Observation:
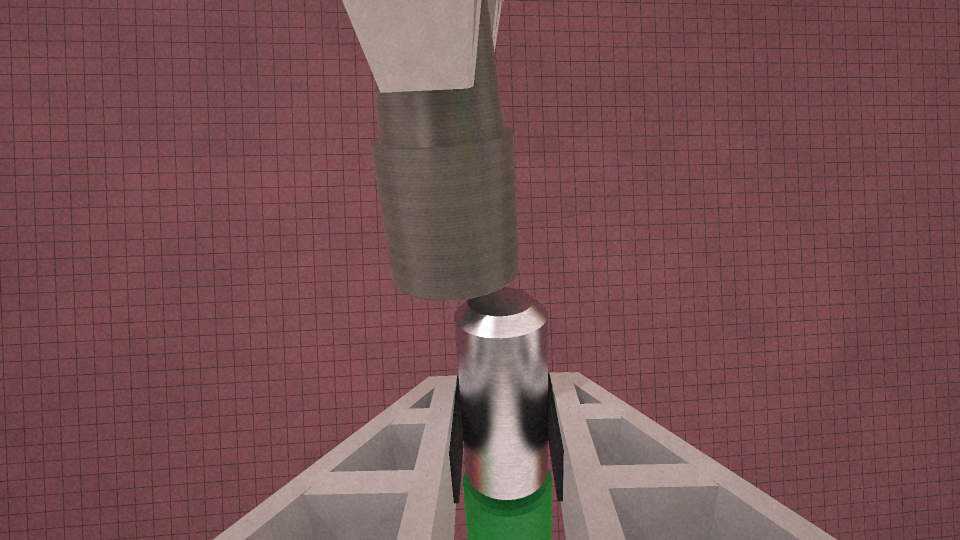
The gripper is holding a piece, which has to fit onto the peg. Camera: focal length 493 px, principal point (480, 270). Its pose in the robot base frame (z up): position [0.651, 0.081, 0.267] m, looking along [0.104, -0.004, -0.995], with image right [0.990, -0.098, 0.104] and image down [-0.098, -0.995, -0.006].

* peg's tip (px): (500, 300)
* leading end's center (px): (456, 272)
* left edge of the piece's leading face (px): (393, 277)
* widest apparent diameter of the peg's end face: 65 px
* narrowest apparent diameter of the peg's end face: 29 px
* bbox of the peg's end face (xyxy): [467, 287, 533, 316]
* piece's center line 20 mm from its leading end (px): (441, 123)
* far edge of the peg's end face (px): (498, 287)
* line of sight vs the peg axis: 64°
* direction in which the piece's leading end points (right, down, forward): [0.07, 0.91, 0.40]
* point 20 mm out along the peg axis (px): (494, 150)
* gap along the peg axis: 3 mm
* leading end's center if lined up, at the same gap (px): (499, 279)
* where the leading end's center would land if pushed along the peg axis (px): (457, 293)
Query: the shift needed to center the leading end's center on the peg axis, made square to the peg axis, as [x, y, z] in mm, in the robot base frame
[5.4, -1.5, 3.6]
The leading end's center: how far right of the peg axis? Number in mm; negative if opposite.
-6
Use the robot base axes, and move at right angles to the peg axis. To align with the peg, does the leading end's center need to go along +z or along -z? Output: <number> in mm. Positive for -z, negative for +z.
-4
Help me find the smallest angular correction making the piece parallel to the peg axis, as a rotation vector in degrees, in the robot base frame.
[-1, 1, -1]
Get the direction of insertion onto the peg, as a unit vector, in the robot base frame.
[0.00, -0.92, -0.38]
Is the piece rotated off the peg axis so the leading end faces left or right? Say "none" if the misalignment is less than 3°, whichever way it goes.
none
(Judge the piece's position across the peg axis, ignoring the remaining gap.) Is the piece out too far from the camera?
Yes
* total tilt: 2°
